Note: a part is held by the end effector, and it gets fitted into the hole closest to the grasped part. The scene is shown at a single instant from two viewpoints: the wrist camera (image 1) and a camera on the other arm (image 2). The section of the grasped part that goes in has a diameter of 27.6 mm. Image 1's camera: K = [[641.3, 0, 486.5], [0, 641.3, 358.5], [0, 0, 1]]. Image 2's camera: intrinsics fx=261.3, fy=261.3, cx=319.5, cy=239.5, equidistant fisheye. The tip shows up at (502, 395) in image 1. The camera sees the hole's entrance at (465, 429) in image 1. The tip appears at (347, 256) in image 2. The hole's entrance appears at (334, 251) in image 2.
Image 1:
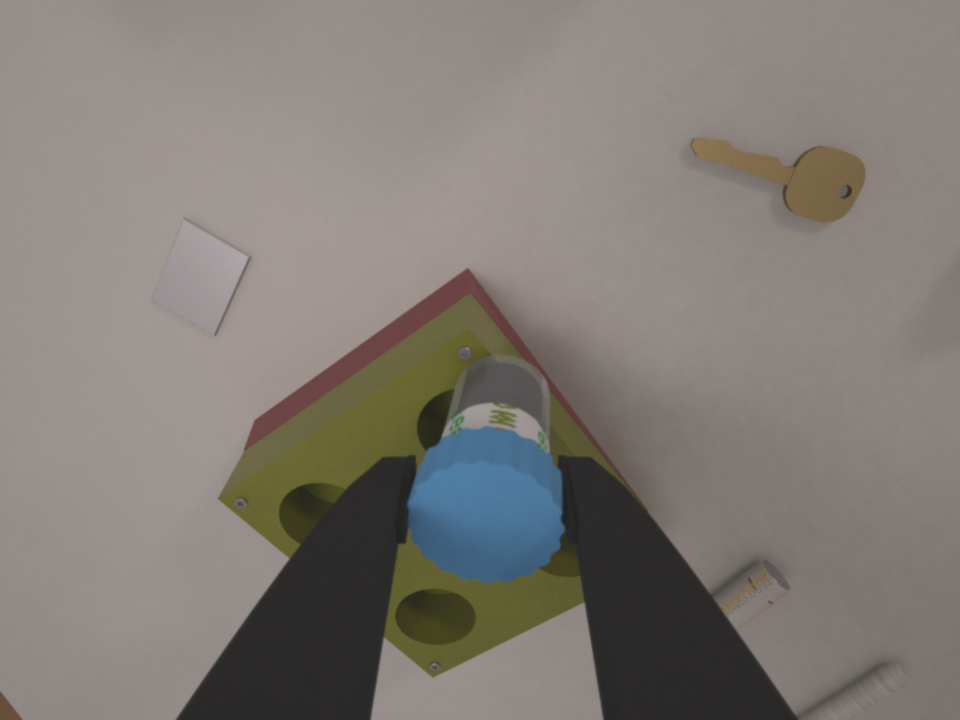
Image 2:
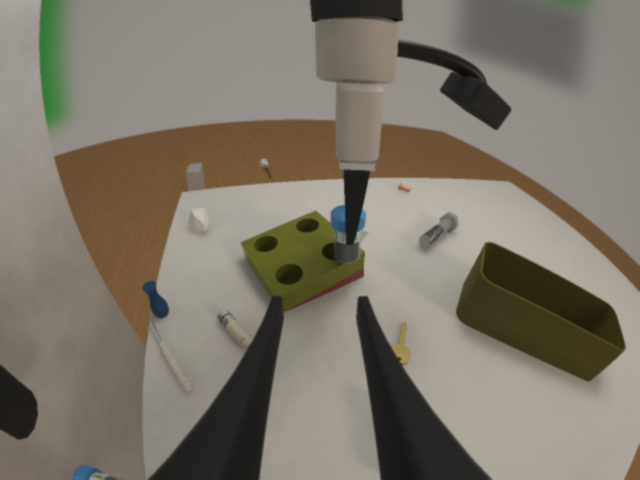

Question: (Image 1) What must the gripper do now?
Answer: Tilt the part's tail end 5.4 degrees right, pivoting on its tip. Move the part 11 mm left and 14 mm away from the camera. Then push it straight in.
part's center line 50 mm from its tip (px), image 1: (486, 511)
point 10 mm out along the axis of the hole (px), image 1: (464, 449)
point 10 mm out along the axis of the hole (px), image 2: (334, 244)
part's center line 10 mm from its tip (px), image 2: (347, 249)
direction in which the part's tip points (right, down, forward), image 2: [0.04, 0.81, 0.58]
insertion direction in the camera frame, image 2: [0.05, 0.75, 0.66]
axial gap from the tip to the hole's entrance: 2 mm
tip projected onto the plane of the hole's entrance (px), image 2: (347, 258)
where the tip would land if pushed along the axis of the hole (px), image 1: (502, 390)
